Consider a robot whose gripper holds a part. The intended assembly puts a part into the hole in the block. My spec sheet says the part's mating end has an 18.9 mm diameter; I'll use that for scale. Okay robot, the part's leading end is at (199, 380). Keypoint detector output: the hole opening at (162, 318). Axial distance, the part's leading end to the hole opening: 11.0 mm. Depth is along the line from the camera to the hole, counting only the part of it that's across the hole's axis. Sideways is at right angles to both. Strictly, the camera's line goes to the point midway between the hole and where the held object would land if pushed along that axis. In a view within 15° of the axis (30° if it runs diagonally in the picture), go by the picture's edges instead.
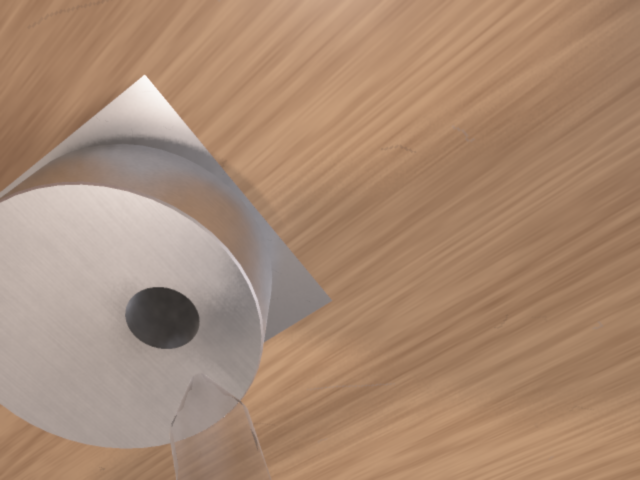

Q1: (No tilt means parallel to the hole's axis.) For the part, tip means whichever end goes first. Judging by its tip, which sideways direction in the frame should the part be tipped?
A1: Right
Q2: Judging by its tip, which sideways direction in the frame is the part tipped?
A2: Left
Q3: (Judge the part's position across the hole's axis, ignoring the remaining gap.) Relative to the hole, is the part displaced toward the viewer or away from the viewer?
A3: Away from the viewer
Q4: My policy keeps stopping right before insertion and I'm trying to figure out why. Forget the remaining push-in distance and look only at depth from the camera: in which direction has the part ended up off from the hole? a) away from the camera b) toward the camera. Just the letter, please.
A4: a
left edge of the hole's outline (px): (126, 307)
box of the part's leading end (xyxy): [189, 373, 208, 388]
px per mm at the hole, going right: 3.8
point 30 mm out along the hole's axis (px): (129, 394)
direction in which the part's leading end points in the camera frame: [-0.33, -0.43, 0.84]
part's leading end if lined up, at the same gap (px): (151, 343)
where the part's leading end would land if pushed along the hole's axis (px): (206, 354)
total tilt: 19°
